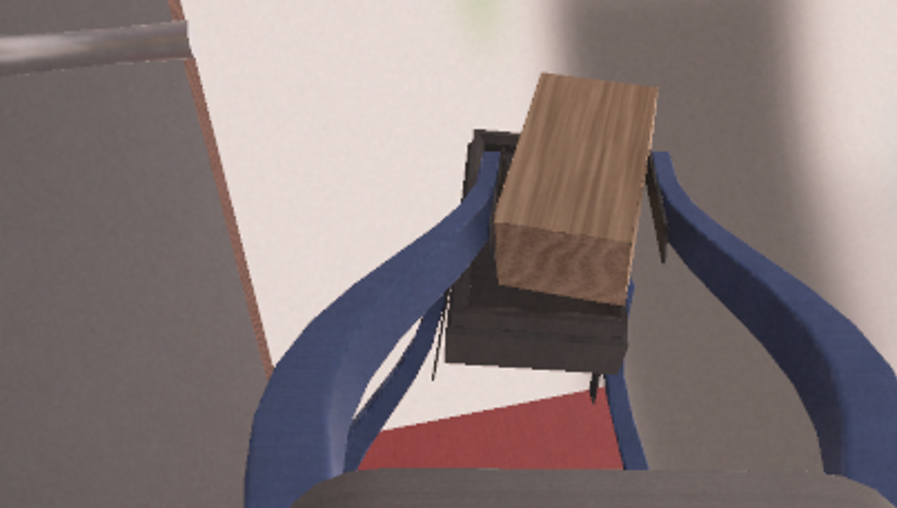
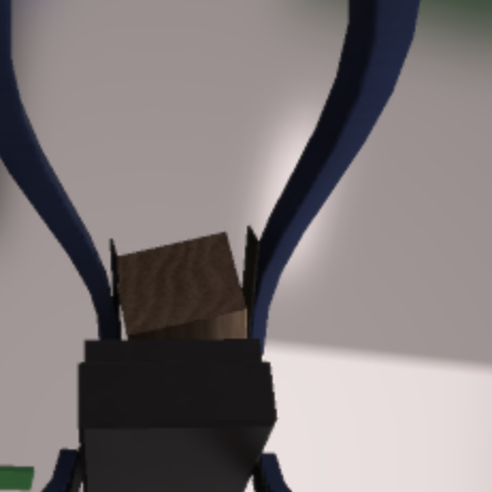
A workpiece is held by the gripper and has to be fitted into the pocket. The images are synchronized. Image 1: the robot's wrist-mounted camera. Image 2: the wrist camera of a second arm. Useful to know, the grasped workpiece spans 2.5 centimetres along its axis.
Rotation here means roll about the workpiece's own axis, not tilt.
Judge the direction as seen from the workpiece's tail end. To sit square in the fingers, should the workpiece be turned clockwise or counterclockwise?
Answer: counterclockwise
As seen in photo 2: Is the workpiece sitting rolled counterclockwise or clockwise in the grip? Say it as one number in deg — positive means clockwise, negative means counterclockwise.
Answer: -11.0
